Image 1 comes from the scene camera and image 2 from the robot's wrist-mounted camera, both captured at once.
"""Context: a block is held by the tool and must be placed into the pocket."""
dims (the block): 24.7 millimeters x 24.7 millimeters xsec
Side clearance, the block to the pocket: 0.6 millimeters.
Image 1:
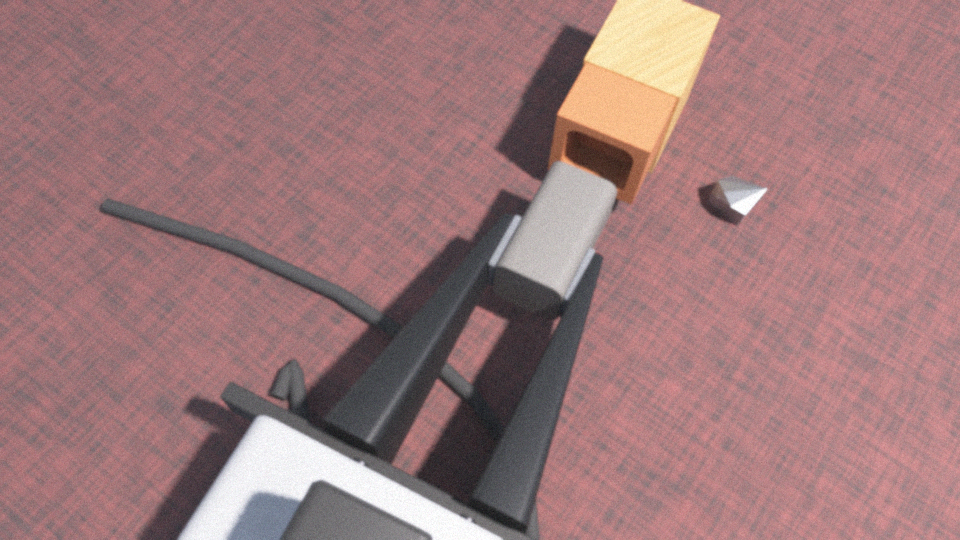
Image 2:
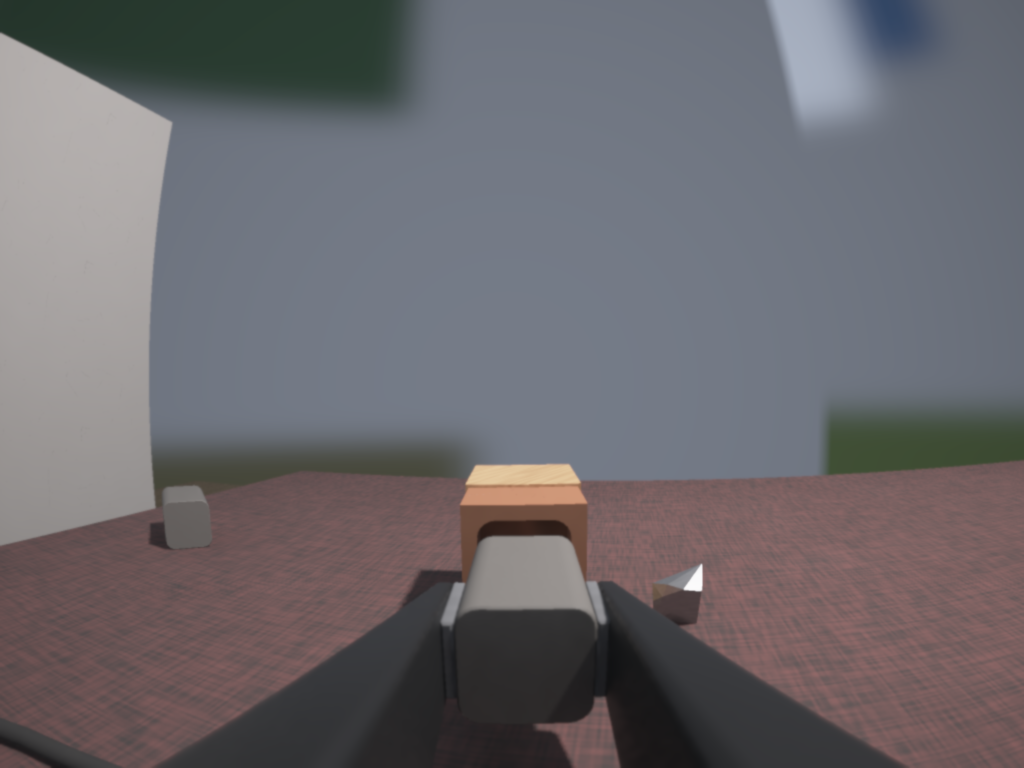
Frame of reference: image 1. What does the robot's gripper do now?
It's lined up and straight, so guide it straight in.
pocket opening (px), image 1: [596, 161]
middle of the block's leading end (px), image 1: [581, 190]
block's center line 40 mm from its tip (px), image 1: [533, 280]
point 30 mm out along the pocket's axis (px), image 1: [562, 225]
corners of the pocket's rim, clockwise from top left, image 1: [567, 126], [636, 154], [622, 194], [559, 167]
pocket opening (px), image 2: [524, 565]
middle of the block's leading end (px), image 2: [525, 582]
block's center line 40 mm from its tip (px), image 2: [525, 654]
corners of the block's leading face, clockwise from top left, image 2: [475, 536], [574, 534], [573, 624], [477, 625]
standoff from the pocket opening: 14 mm
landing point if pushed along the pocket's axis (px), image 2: [524, 565]
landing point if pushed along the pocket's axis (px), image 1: [596, 161]
